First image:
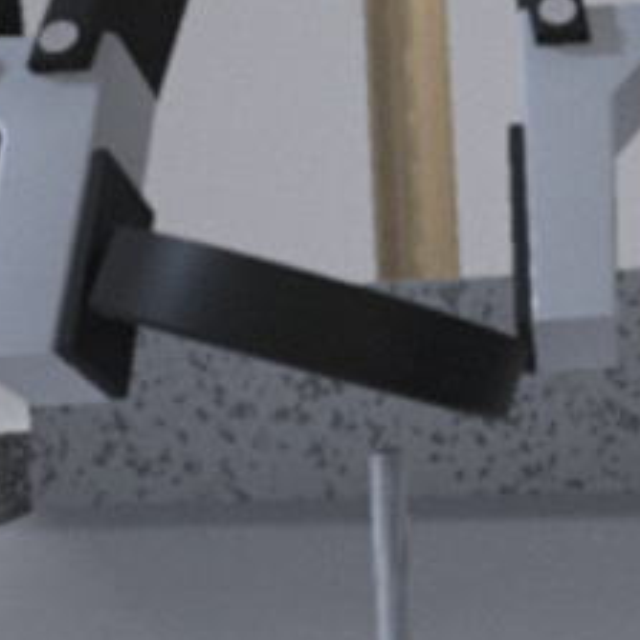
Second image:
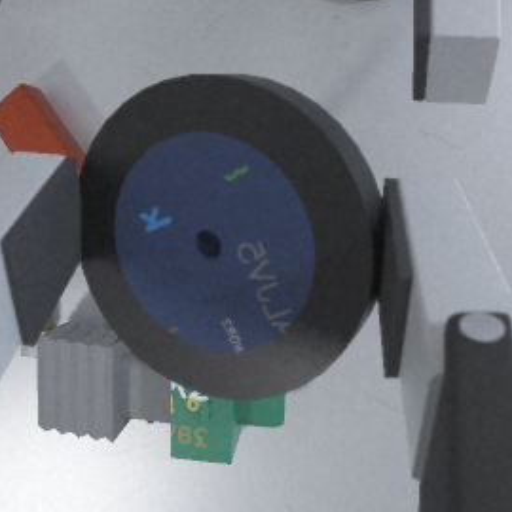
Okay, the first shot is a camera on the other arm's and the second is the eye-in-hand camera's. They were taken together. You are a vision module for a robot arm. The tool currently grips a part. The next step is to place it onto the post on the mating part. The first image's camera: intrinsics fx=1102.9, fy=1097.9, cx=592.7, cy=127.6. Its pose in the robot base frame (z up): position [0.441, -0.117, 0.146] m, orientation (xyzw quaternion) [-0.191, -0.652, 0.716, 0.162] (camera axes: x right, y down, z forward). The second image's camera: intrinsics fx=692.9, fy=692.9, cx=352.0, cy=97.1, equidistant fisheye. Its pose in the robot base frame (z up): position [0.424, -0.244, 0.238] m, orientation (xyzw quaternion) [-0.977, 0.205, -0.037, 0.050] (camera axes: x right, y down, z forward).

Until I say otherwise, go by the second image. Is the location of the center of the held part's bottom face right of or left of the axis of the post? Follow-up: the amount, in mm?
Right, 9 mm
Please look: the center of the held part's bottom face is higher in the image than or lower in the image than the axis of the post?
Lower
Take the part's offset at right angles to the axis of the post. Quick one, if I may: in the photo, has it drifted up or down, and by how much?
Down, 1 mm
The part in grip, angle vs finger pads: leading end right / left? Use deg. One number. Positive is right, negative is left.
19
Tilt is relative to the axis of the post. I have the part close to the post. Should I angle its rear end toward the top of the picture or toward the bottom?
Top
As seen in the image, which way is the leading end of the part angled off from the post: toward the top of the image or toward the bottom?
top
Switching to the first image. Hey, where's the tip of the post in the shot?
x=387, y=450
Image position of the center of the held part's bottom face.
x=304, y=367
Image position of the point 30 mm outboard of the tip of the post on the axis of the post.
x=375, y=190
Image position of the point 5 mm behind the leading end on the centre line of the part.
x=318, y=325
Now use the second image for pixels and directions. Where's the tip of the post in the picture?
x=189, y=220
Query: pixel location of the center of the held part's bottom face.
x=235, y=231
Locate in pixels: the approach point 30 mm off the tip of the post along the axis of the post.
x=147, y=234
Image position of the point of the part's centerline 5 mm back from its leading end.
x=220, y=238
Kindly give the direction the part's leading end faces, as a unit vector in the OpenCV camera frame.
[0.28, -0.04, 0.96]
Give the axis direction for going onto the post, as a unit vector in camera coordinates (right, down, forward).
[-0.05, 0.11, 0.99]
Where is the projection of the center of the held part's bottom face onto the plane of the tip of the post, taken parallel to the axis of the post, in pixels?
x=242, y=226
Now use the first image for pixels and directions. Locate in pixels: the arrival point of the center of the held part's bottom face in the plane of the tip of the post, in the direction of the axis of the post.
x=307, y=455
